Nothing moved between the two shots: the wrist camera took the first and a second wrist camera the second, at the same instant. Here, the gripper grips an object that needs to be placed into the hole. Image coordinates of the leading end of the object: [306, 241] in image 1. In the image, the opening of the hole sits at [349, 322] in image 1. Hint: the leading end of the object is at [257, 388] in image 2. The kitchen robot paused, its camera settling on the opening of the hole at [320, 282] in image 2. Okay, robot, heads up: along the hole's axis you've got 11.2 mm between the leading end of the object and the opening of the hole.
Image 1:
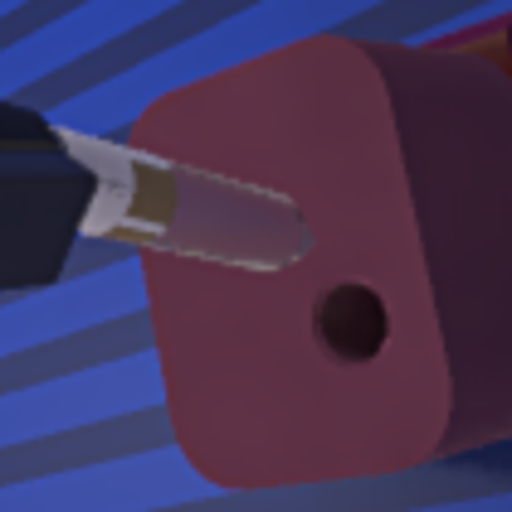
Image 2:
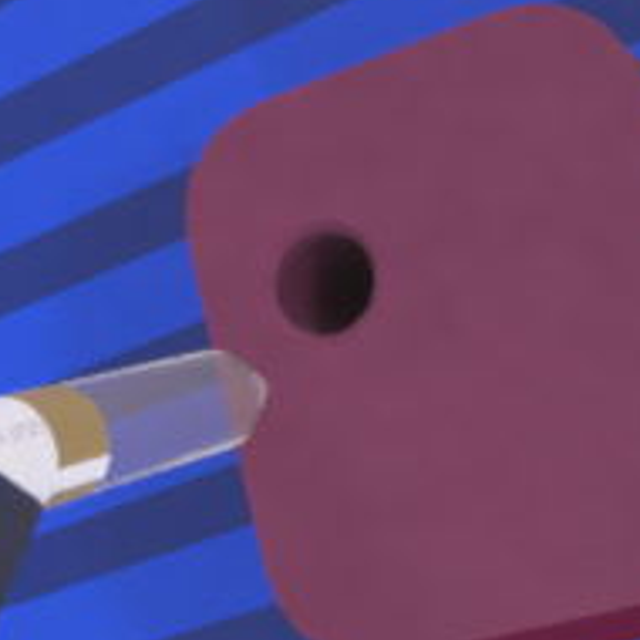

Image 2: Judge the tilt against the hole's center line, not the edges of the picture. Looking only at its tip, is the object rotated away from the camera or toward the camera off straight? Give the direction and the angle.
Toward the camera, 3°
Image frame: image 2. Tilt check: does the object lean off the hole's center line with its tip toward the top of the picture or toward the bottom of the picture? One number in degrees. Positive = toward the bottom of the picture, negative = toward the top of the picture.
-11
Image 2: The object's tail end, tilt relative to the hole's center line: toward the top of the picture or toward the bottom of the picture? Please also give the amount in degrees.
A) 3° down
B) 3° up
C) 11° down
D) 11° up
C
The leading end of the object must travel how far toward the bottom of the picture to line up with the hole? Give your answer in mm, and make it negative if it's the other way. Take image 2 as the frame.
-11
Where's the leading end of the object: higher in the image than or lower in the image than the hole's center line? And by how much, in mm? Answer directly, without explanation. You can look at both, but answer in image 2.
Lower, 11 mm
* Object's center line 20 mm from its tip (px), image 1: [208, 216]
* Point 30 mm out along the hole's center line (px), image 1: [186, 347]
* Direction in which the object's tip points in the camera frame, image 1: [0.59, 0.17, 0.79]
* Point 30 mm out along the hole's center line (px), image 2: [186, 242]
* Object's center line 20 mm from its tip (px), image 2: [140, 420]
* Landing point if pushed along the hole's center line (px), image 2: [302, 394]
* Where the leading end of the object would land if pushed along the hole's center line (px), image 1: [362, 237]
